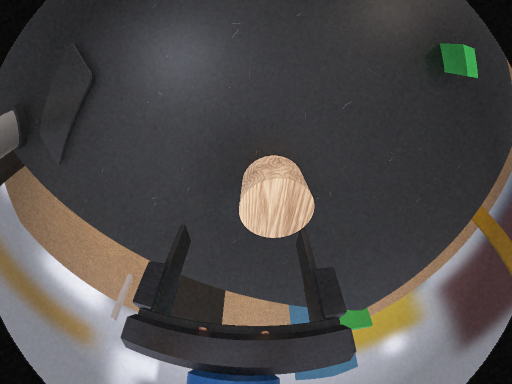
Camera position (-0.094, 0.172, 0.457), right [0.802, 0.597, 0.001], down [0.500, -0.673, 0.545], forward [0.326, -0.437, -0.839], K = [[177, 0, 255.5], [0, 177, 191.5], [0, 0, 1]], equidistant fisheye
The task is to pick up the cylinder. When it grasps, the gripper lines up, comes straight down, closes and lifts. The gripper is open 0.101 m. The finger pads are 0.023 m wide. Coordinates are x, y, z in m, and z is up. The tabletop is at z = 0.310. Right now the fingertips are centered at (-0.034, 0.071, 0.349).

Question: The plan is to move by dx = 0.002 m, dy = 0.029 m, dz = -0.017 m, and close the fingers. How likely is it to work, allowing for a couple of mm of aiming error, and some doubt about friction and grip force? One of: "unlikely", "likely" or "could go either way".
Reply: likely

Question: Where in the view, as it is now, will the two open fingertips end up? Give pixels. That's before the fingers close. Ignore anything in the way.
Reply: (207, 203) and (317, 205)
